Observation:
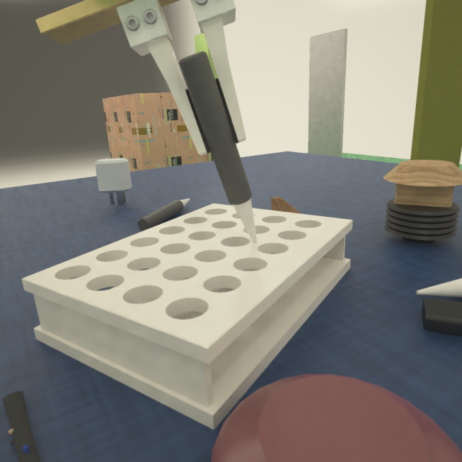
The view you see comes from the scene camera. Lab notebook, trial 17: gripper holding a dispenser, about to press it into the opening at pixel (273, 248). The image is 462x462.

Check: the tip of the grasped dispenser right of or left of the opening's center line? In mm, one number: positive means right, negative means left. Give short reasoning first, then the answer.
Lower end at (255, 242), opening at (273, 248)
Gap along the axis ≈ 0.5 mm
Pushed straight in, it lands at (255, 242)
Its miss has a component of 17.5 px left
Scale that way ≈ 1.85 px/mm
Offset = 17.5 / 1.85 = 9.5 mm
=> -9.5

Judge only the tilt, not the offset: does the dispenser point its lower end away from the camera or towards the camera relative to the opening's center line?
Away

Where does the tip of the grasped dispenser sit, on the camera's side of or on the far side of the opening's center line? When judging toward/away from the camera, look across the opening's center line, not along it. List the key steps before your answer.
Lower end at (255, 242), opening at (273, 248)
Gap along the axis ≈ 0.5 mm
Pushed straight in, it lands at (255, 242)
Its miss has a component of 5.7 px away from the camera
Scale that way ≈ 0.65 px/mm
Offset = 5.7 / 0.65 = 8.8 mm
=> Far side

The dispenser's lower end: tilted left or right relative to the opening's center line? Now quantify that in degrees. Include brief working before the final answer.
Lower end at (255, 242)
50 mm back along its center line: (227, 159)
If it were straight, that would be at (252, 150)
The difference has a component of 24.8 px left
At about 1.99 px/mm, that's 24.8 / 1.99 = 12.5 mm
Its tail end leans asin(12.5 / 50) = 14° that way, so its lower end points right
=> 14° right

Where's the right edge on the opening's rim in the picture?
(288, 247)

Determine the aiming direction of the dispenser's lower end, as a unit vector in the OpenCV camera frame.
[0.31, 0.83, 0.47]
